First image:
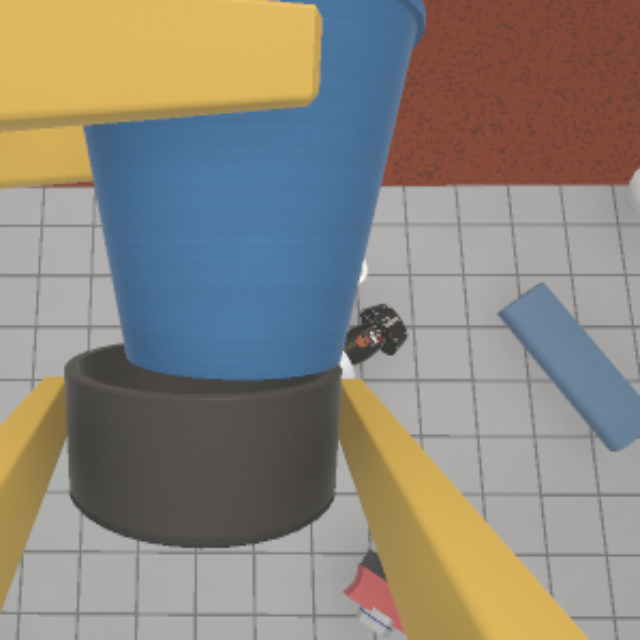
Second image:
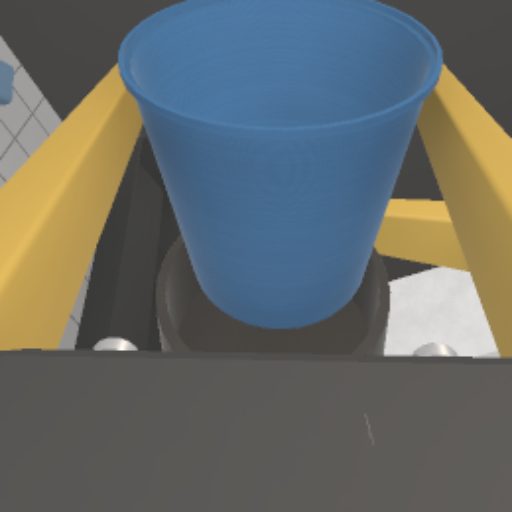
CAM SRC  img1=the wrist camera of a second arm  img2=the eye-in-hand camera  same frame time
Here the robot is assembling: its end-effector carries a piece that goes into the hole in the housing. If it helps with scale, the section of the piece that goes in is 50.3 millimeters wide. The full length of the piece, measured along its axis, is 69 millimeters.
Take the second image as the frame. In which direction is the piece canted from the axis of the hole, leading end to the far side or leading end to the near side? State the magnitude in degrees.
0 degrees
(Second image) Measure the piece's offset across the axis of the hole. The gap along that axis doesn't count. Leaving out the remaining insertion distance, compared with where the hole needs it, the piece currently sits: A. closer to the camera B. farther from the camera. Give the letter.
B
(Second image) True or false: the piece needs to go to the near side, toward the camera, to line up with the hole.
True
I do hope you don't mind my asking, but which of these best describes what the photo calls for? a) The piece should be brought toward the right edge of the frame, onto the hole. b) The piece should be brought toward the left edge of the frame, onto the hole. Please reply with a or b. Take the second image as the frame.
b
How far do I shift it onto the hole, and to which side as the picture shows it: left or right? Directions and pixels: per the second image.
2 mm to the left
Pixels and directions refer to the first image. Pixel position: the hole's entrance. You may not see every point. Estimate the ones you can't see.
x=202, y=360
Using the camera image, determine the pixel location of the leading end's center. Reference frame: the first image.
x=232, y=353
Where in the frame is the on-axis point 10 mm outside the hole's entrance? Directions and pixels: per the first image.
x=203, y=320
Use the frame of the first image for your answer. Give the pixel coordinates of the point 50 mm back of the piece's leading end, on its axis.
x=236, y=131
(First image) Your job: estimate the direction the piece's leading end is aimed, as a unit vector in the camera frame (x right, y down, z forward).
[0.00, 0.98, 0.20]
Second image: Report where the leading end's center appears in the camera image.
x=279, y=250
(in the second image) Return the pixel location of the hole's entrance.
x=272, y=276
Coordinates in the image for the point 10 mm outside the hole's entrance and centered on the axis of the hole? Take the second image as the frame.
x=272, y=250
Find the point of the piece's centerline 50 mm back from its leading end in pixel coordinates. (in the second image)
x=279, y=106
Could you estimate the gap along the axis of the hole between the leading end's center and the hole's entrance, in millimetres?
2 mm
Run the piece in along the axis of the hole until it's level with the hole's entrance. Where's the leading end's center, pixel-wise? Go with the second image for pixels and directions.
x=279, y=255
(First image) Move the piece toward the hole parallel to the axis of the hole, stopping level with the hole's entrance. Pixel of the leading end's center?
x=232, y=363
